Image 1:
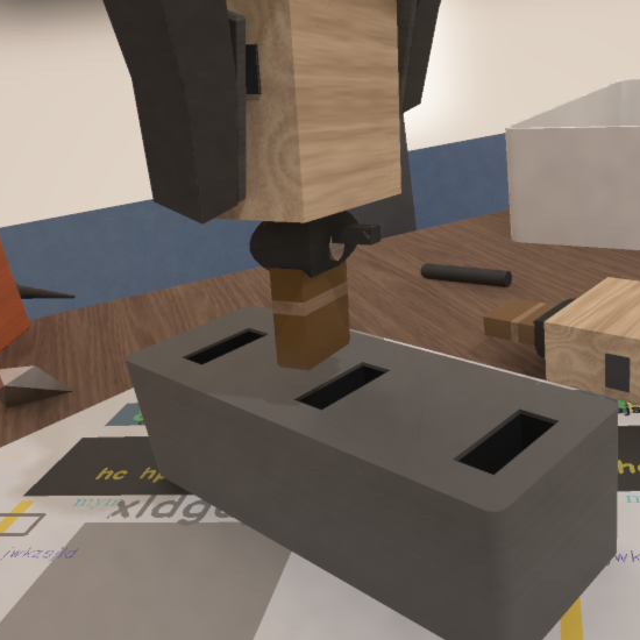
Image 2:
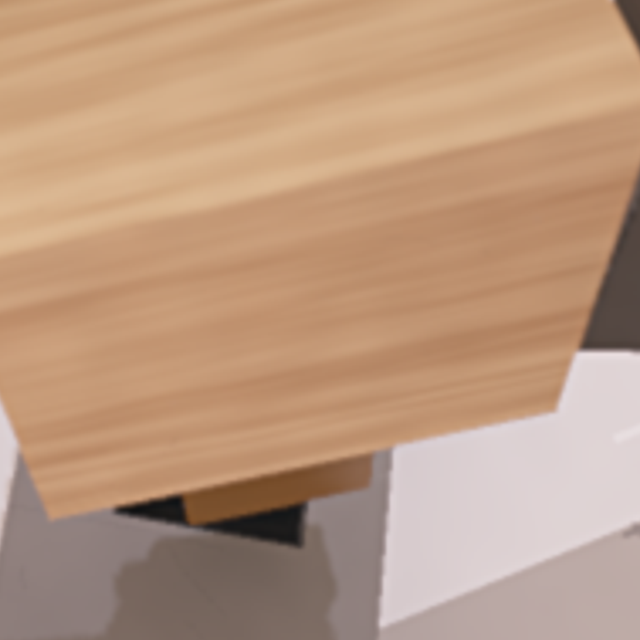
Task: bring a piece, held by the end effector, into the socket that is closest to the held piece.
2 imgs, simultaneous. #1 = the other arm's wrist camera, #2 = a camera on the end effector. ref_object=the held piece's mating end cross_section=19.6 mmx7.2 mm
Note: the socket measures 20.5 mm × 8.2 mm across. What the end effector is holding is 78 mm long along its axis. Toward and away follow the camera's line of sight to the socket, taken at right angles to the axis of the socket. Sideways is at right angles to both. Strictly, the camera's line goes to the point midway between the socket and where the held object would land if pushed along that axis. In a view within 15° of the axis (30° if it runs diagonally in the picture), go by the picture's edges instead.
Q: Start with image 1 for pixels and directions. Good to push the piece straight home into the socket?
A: No. Swing the piece's back end 6.1° left and 5.0° closer to the camera, pivoting on its tip. Twist it 20.7° clockwise, as seen from its back end. Move the piece 4.9 mm right and 3.0 mm farther from the camera. Then push it straight in.
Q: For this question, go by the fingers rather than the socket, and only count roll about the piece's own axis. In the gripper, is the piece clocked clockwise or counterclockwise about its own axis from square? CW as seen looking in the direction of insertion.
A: Counterclockwise
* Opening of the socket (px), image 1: (343, 384)
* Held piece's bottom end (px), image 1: (315, 355)
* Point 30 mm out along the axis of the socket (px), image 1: (321, 258)
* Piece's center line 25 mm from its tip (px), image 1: (307, 240)
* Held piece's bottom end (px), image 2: (271, 478)
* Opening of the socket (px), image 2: (212, 493)
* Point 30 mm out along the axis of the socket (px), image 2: (237, 389)
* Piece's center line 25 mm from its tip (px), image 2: (264, 380)
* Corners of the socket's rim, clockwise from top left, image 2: (129, 445), (306, 476), (298, 543), (118, 510)
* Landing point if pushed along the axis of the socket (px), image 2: (261, 507)
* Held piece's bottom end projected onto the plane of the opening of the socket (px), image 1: (322, 394)
